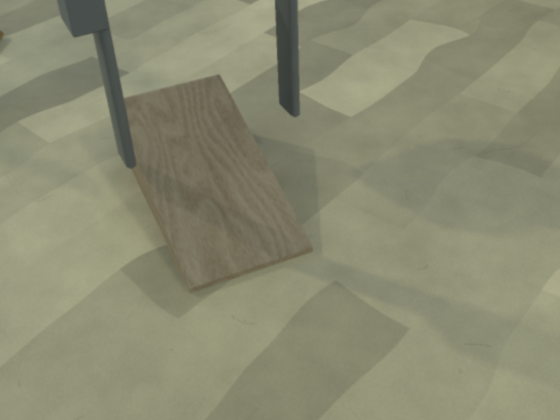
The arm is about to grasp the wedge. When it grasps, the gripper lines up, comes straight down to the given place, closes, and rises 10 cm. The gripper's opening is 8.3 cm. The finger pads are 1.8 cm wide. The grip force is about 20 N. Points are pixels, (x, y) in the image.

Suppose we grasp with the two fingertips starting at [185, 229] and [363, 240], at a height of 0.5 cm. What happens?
A finger hits the wedge on the way in.
